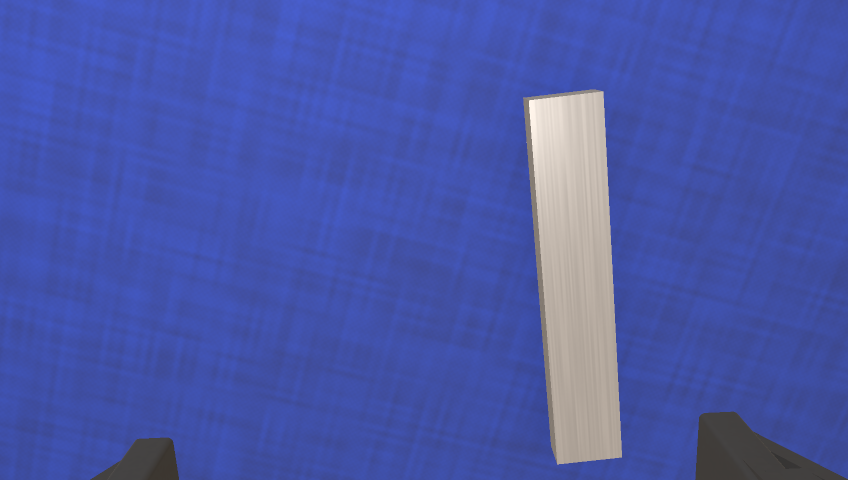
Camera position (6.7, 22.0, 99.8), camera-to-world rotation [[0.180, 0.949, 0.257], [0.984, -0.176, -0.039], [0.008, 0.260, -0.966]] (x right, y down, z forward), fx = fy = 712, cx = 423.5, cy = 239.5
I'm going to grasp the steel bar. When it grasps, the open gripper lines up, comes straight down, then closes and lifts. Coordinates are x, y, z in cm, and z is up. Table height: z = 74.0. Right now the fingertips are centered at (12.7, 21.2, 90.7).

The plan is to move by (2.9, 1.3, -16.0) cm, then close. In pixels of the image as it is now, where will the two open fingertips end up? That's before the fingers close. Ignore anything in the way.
(373, 292) and (573, 283)

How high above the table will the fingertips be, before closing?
0.6 cm

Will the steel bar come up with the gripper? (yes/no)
no
